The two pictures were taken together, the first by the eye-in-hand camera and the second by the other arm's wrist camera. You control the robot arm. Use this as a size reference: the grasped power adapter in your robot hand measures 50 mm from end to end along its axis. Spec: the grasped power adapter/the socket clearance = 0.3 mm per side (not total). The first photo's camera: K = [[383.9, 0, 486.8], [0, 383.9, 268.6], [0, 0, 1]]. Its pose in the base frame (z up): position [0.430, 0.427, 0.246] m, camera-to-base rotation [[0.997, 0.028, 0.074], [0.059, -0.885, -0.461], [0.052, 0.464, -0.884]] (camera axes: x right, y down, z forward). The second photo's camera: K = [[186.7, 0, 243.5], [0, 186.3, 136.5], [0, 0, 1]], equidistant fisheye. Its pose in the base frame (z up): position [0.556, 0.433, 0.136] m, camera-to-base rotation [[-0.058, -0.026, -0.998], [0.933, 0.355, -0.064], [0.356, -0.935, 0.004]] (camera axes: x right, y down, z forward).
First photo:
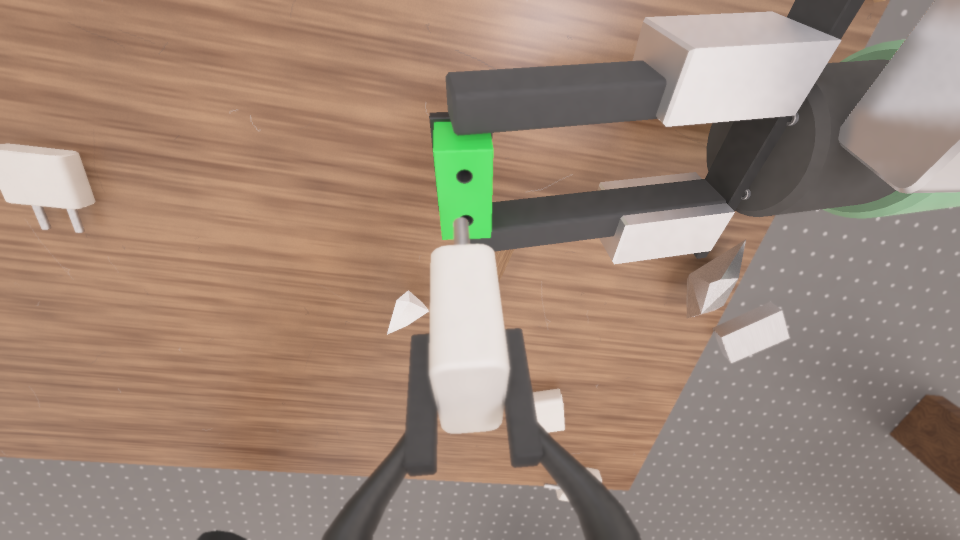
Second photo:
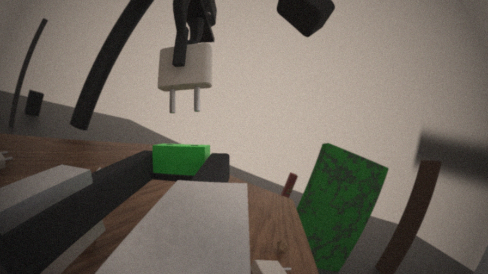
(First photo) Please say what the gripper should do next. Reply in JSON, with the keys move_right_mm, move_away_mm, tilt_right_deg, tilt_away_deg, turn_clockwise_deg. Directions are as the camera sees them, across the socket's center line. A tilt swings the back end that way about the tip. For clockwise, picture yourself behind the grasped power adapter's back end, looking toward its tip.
{"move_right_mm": 2.0, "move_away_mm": 0.9, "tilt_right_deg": 0, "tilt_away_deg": -3, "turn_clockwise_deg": 0}
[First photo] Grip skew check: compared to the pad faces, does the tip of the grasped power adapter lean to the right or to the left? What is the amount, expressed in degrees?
0.2° left
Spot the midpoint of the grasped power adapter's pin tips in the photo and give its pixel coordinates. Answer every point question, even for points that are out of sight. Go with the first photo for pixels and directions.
(461, 244)
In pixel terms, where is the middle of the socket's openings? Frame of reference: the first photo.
(465, 199)
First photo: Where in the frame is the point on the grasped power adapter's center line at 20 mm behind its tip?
(464, 297)
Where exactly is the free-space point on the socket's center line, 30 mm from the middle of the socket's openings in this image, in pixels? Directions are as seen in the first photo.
(469, 261)
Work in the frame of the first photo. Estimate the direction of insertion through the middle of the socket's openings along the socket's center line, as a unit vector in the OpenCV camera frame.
[-0.08, -0.73, 0.67]
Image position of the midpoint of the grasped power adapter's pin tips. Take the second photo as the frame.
(184, 112)
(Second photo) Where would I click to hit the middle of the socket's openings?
(181, 145)
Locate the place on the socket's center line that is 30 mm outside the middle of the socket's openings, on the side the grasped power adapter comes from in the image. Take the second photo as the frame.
(182, 102)
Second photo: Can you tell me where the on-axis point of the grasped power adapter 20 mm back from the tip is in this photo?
(184, 85)
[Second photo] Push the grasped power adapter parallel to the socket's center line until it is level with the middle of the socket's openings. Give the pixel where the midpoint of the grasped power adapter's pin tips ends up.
(183, 144)
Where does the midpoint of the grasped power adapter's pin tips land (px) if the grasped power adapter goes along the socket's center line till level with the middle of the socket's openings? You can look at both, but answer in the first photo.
(459, 198)
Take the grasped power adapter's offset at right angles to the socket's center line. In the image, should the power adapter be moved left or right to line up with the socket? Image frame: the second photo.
Left
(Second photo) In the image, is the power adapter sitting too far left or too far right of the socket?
Right
